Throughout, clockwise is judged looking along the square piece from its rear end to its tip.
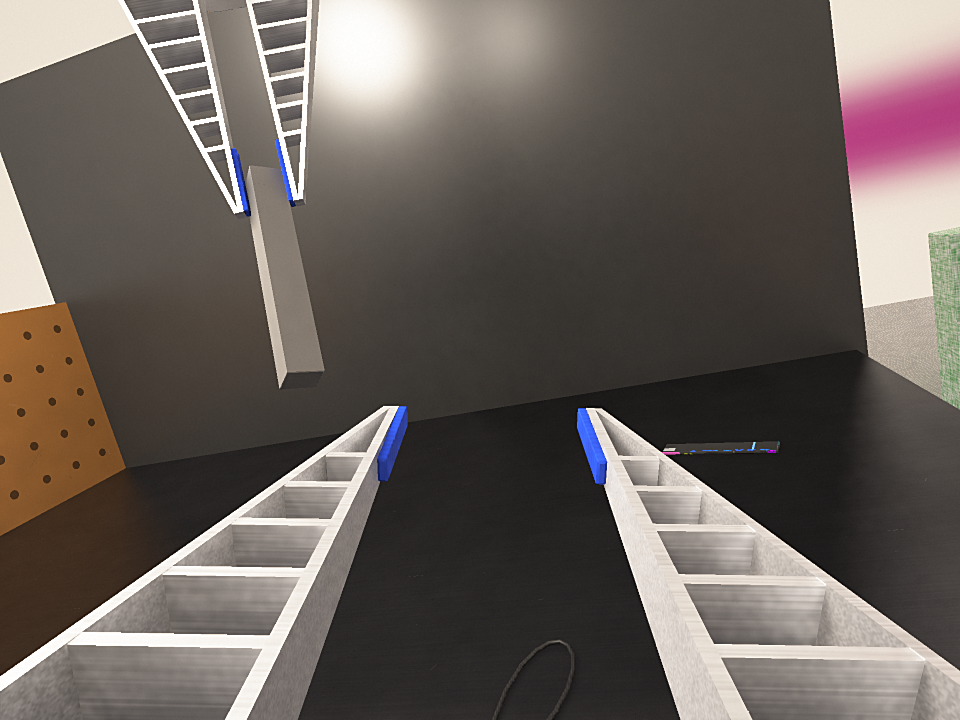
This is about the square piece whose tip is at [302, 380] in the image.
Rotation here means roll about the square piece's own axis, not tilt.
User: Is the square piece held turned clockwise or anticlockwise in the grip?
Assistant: anticlockwise
